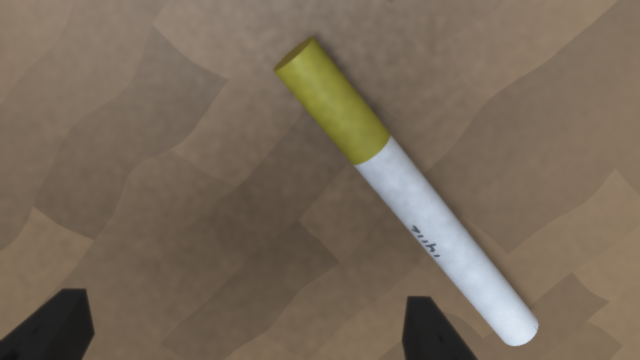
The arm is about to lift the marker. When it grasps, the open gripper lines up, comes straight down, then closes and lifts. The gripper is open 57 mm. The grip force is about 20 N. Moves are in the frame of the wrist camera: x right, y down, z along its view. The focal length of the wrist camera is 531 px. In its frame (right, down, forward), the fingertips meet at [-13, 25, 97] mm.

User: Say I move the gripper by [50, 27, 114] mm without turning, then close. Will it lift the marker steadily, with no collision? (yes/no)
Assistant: no

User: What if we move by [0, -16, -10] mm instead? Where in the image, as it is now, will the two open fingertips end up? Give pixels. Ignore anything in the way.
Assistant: [63, 229] and [414, 238]

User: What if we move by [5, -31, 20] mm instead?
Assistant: [152, 145] and [412, 152]

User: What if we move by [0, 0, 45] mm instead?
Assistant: [163, 269] and [377, 274]

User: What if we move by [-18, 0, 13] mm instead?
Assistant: [33, 295] and [309, 301]

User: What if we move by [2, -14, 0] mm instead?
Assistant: [102, 232] and [416, 240]

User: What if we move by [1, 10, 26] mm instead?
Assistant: [145, 324] and [392, 329]
